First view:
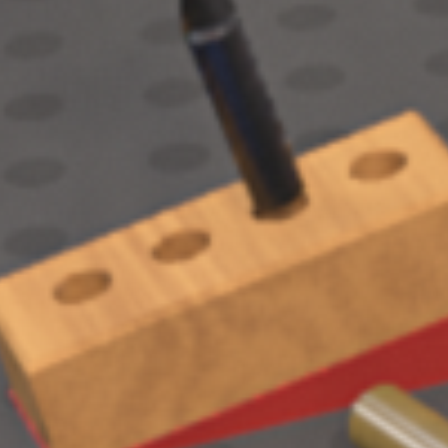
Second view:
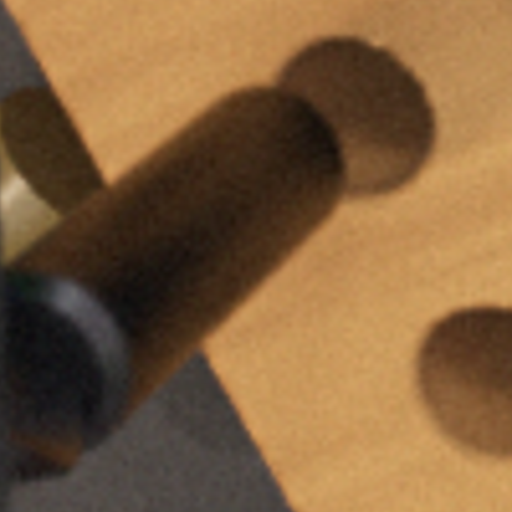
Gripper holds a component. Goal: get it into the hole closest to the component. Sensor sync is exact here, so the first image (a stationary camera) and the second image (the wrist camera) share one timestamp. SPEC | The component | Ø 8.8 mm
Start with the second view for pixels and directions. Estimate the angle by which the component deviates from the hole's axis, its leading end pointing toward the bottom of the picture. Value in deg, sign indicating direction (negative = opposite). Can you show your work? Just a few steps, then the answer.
Leading end at [272, 160]
30 mm back along its center line: [49, 355]
If it were straight, that would be at [47, 407]
The difference has a component of 51.6 px toward the top of the picture
At about 20.04 px/mm, that's 51.6 / 20.04 = 2.6 mm
Its back end leans asin(2.6 / 30) = 5° that way, so its leading end points toward the bottom of the picture
Answer: 5

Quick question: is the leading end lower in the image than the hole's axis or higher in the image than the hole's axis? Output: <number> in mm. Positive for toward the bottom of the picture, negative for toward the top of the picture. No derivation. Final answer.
1.6

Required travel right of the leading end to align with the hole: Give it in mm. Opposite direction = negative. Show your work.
Leading end at [272, 160], hole at [350, 121]
Gap along the axis ≈ 3.0 mm
Pushed straight in, it lands at [290, 139]
Its miss has a component of 59.5 px left
Scale that way ≈ 17.96 px/mm
Offset = 59.5 / 17.96 = 3.3 mm
Answer: 3.3
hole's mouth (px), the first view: [279, 204]
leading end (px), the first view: [280, 199]
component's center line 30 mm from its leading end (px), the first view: [214, 33]
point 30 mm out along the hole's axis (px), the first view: [230, 37]
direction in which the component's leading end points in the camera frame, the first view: [0.34, 0.78, 0.53]
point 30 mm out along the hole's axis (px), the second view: [141, 360]
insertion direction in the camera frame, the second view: [0.40, -0.32, 0.86]
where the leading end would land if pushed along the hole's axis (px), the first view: [285, 215]
